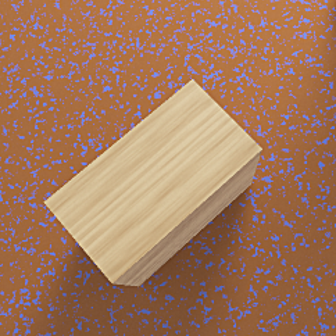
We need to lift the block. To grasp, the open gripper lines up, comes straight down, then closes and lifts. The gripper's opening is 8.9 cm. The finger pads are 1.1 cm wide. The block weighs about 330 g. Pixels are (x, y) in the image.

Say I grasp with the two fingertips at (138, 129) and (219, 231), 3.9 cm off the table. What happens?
It's held firmly, and lifts cleanly.
